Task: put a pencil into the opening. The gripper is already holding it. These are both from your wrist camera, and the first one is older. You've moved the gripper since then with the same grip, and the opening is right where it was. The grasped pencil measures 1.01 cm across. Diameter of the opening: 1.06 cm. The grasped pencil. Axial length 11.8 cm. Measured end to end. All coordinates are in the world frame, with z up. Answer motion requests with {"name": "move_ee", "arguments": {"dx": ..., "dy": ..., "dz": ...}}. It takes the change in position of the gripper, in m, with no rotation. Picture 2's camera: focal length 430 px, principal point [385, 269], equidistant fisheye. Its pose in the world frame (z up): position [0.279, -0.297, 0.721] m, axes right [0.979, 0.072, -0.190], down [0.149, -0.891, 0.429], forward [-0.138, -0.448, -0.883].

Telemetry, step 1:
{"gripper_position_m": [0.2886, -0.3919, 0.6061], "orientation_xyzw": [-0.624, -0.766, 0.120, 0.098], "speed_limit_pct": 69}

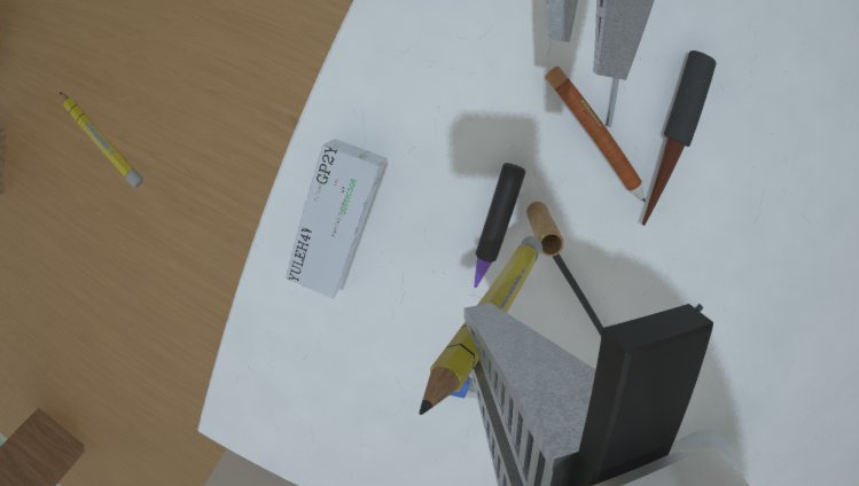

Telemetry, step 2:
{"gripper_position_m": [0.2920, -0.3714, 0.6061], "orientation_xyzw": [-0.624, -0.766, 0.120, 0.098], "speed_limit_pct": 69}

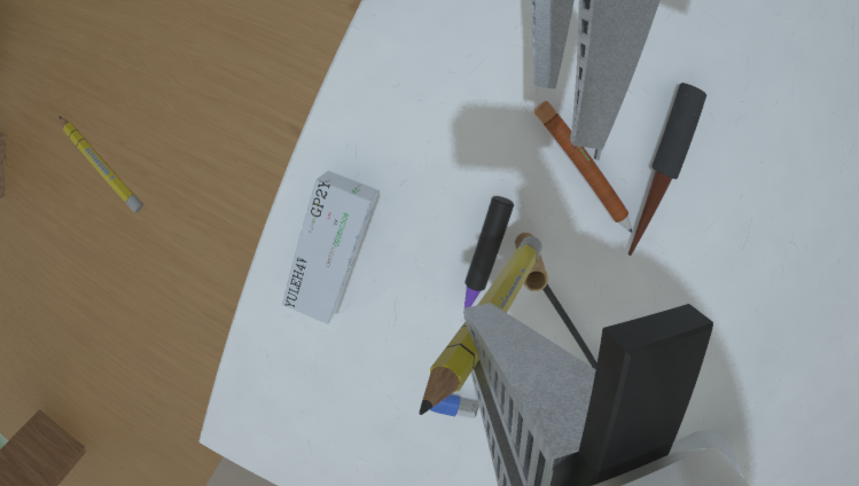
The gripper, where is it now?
[0.2920, -0.3714, 0.6061]
